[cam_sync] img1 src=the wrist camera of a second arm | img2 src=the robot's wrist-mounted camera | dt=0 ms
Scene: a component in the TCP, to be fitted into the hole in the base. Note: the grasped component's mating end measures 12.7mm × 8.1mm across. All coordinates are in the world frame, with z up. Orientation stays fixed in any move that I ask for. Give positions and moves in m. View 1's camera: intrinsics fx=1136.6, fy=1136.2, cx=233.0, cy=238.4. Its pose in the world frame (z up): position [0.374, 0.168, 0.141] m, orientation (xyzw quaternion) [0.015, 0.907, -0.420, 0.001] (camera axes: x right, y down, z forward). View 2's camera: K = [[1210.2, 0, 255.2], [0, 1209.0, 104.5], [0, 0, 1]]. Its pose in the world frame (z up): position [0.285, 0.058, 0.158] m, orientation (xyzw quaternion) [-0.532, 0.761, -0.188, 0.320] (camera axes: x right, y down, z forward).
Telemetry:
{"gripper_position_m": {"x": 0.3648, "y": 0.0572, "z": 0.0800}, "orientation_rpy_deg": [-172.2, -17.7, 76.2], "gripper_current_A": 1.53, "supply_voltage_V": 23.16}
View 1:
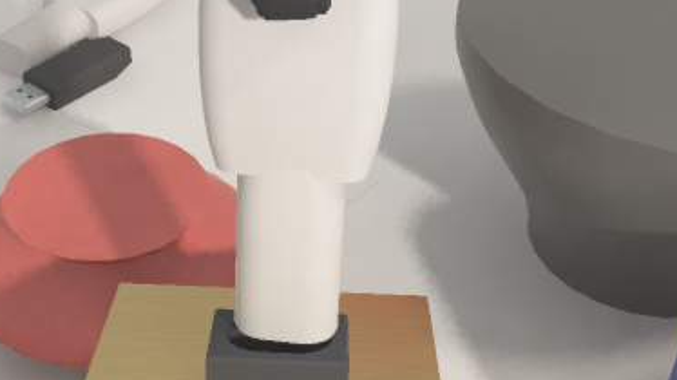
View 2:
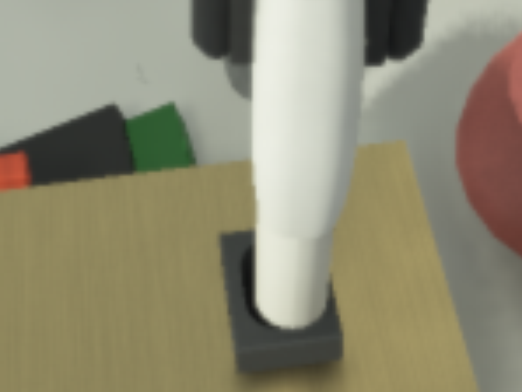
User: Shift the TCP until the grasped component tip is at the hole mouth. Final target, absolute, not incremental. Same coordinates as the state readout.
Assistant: {"x": 0.3656, "y": 0.0585, "z": 0.0800}
